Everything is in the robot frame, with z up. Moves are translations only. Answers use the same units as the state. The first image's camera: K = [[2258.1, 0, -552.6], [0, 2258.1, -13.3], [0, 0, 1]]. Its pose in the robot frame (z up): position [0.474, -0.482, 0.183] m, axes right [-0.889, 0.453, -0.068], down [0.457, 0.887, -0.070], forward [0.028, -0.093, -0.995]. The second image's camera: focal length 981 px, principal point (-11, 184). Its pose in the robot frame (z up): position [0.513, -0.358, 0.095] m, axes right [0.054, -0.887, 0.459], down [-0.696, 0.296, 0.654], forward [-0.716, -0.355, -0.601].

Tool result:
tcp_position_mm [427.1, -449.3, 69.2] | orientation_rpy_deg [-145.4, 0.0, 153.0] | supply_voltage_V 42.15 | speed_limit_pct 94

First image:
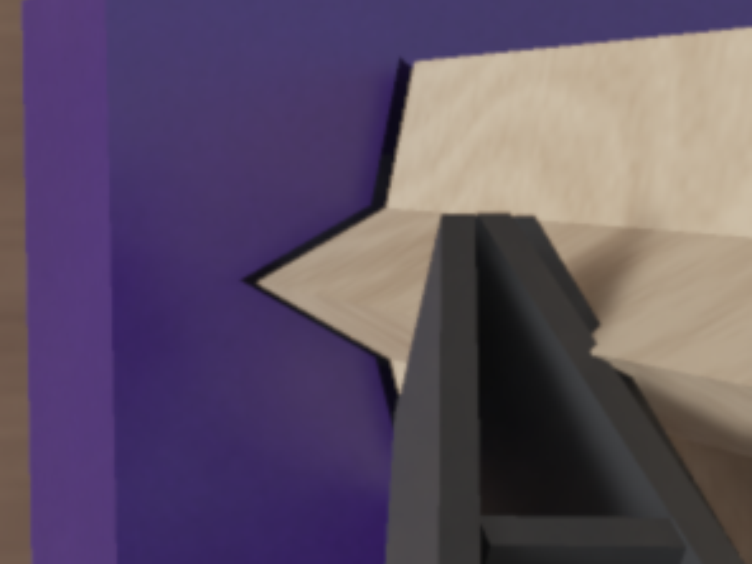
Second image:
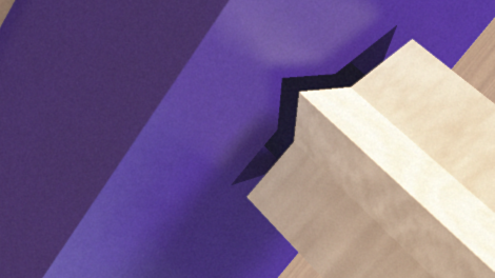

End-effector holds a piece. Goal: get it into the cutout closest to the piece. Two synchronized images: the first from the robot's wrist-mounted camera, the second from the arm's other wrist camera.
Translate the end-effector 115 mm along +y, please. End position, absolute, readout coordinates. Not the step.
[427.1, -334.3, 69.2]
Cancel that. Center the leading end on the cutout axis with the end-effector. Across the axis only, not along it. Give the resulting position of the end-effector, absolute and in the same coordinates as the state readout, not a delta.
[426.9, -449.2, 69.2]
